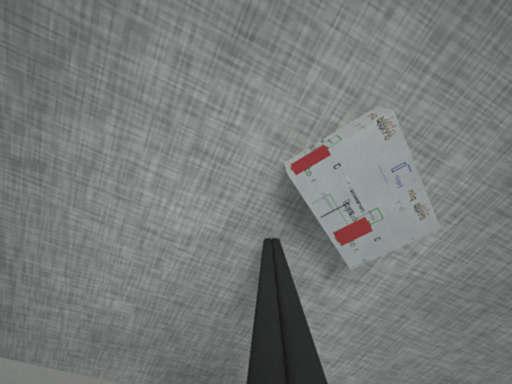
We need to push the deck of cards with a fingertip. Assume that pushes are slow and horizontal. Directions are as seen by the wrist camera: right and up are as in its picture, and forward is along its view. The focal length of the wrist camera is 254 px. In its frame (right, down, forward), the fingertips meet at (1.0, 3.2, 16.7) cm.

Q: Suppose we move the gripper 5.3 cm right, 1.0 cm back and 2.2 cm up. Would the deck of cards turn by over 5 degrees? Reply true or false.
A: true

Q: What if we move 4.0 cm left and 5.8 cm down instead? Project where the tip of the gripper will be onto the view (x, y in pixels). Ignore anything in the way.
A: (211, 329)
